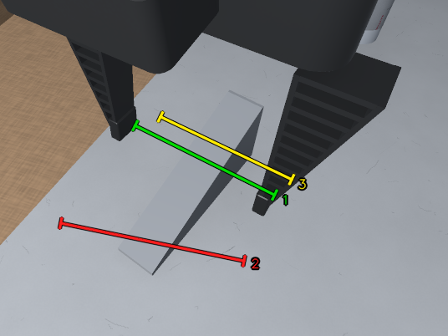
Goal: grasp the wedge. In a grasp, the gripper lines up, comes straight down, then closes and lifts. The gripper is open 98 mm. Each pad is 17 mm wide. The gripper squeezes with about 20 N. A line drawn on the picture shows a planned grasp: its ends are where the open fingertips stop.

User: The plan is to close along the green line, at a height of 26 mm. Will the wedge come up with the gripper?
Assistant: Yes.
